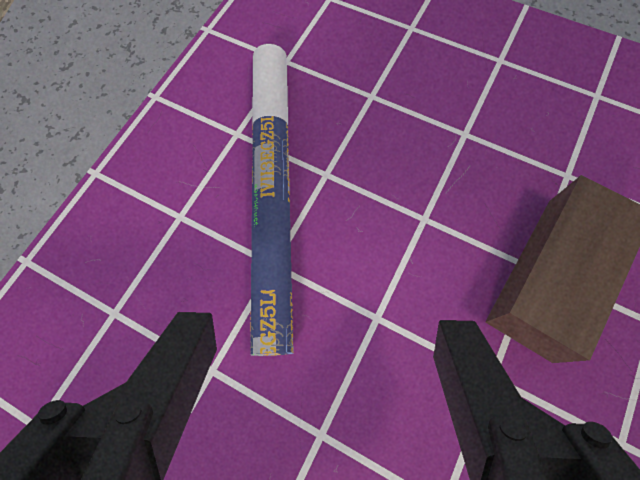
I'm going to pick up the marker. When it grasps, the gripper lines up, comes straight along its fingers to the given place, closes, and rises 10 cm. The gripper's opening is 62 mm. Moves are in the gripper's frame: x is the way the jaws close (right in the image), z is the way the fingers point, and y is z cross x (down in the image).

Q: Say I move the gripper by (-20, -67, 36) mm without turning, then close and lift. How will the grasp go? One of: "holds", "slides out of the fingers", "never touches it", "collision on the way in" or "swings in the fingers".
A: never touches it

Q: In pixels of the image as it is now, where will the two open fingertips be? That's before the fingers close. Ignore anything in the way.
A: (157, 67) and (370, 68)

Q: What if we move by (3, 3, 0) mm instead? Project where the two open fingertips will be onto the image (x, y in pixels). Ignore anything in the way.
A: (225, 340) and (445, 347)

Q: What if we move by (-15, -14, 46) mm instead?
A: (204, 222) and (371, 225)

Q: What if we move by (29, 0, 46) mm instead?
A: (324, 257) and (488, 261)

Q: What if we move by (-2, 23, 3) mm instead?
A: (218, 386) and (417, 393)
